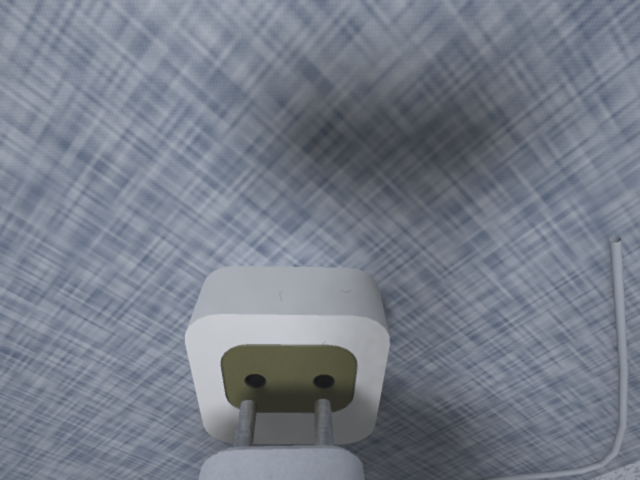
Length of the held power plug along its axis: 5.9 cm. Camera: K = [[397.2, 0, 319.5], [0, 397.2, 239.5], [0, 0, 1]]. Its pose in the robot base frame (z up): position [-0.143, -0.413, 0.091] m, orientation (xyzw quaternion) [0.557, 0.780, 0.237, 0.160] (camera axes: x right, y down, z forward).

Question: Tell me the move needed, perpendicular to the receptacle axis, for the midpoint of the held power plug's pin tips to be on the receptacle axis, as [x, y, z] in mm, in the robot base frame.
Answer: [1.0, 0.9, 0.0]

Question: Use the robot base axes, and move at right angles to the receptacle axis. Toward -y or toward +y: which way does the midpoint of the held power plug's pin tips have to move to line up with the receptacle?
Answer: +y

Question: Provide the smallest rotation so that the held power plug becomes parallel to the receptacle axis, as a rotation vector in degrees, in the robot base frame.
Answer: [0, 3, 0]

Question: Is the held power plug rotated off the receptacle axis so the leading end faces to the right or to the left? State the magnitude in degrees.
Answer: 1° left

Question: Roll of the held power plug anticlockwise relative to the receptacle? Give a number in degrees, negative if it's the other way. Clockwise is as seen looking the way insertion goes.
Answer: 0

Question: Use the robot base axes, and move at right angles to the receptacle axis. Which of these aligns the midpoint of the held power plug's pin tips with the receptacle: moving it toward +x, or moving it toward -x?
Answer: +x

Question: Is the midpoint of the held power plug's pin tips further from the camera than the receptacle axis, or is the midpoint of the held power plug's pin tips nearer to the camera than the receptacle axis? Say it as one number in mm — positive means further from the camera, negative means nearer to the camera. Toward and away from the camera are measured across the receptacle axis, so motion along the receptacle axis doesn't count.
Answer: -1.2
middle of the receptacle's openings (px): [289, 381]
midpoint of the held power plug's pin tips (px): [285, 403]
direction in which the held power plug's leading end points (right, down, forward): [-0.04, -0.51, 0.86]

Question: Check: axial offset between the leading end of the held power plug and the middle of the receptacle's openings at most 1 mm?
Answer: no
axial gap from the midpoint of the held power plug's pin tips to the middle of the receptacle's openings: 7.7 mm
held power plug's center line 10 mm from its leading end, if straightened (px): [283, 440]
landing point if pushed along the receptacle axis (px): [287, 378]
